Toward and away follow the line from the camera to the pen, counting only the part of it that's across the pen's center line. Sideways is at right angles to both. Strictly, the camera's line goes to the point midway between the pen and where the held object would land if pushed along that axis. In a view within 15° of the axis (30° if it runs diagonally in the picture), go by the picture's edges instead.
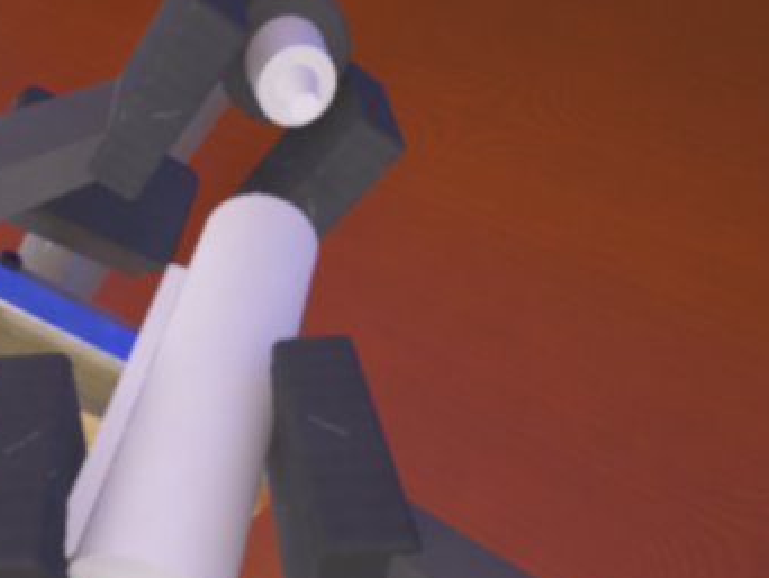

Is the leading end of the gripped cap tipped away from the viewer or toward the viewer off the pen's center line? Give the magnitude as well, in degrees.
2° toward
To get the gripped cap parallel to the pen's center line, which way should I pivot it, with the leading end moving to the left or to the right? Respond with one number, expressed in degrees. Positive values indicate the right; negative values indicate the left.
-19
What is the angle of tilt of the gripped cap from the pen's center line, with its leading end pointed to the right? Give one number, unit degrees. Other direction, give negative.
+19
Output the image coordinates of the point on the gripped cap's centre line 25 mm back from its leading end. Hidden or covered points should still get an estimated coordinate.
[219, 369]
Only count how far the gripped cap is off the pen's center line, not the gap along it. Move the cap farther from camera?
No
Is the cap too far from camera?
Yes
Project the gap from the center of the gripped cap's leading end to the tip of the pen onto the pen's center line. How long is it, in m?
0.0026 m
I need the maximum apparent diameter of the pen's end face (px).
29
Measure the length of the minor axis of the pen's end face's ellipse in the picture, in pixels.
25
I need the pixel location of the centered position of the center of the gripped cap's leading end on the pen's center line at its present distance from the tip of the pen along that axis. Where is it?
[308, 115]
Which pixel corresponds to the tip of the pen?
[305, 107]
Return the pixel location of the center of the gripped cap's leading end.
[259, 243]
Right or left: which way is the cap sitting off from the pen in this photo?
left
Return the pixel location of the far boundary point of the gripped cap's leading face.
[275, 286]
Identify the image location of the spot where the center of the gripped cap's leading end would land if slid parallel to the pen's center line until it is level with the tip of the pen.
[257, 234]
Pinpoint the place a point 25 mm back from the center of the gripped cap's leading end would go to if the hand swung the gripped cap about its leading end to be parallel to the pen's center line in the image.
[284, 351]
